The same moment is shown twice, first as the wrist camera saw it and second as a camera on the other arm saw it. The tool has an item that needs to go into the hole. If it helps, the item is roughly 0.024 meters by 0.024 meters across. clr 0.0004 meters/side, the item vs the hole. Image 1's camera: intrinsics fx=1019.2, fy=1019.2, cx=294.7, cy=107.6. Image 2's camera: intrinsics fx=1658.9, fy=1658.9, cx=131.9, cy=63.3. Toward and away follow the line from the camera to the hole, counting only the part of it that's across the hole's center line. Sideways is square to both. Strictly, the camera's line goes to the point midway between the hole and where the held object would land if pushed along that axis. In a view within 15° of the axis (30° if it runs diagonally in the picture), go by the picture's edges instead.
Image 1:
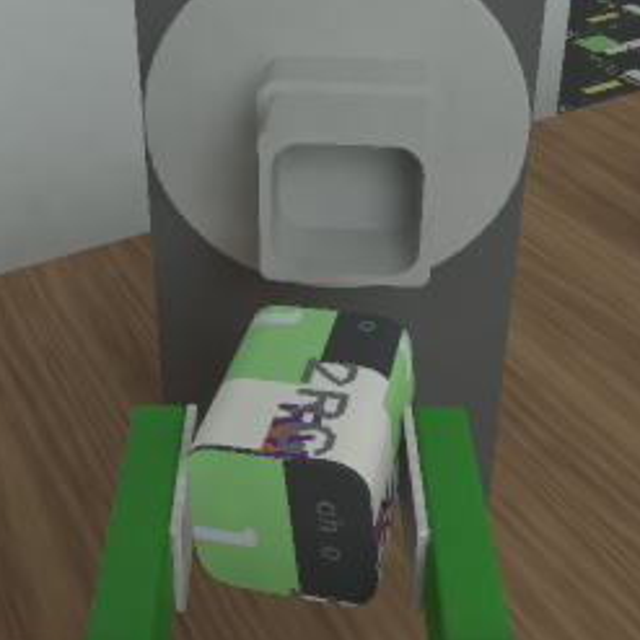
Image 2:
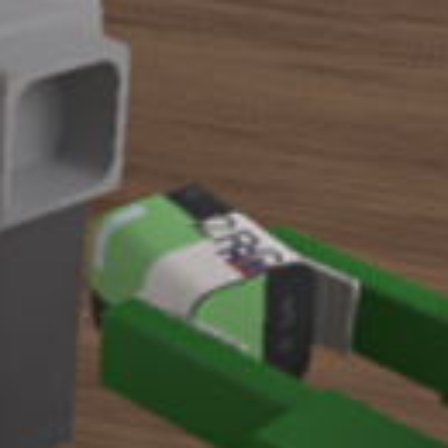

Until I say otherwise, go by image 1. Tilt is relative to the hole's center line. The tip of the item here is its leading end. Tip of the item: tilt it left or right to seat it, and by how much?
Left by 11°

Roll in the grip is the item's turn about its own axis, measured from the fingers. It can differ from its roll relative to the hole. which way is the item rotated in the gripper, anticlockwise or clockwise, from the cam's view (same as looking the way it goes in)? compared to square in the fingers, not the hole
anticlockwise

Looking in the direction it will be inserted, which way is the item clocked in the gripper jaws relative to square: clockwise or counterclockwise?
Counterclockwise

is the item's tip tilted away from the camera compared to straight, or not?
no

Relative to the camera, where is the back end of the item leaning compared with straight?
Away from the camera

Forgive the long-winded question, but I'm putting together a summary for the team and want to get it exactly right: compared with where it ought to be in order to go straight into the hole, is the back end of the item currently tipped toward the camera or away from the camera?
Away

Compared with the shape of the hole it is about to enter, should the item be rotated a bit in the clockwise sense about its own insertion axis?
Yes

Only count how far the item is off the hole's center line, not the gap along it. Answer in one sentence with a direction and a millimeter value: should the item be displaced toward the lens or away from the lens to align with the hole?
It should be displaced 13.9 mm toward the lens.

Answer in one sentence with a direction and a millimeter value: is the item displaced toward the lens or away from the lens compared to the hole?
It is displaced 13.9 mm away from the lens.
